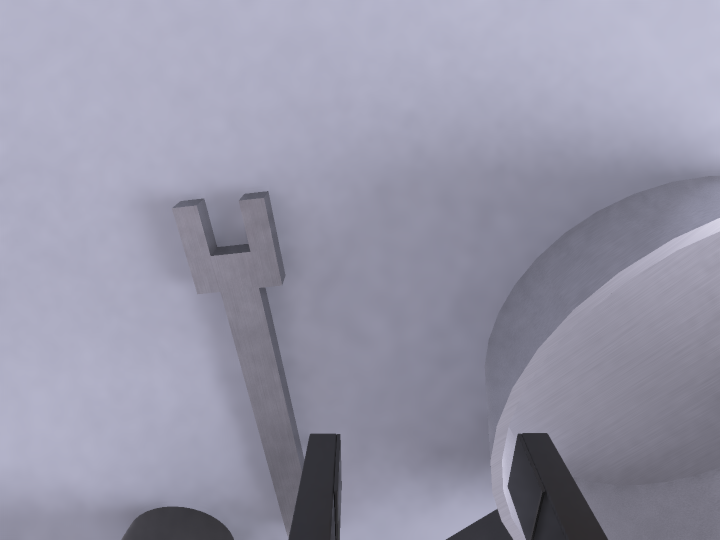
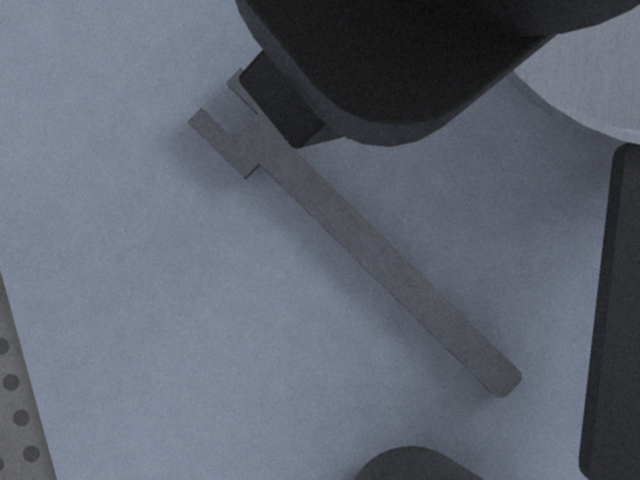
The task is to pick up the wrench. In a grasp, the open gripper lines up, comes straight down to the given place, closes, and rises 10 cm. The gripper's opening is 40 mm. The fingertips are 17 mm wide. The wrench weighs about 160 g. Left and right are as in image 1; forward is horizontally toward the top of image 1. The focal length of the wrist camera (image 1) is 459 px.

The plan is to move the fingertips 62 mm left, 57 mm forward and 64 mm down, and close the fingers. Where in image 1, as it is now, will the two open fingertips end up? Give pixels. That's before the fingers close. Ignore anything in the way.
(143, 159) and (273, 159)

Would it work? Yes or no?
No
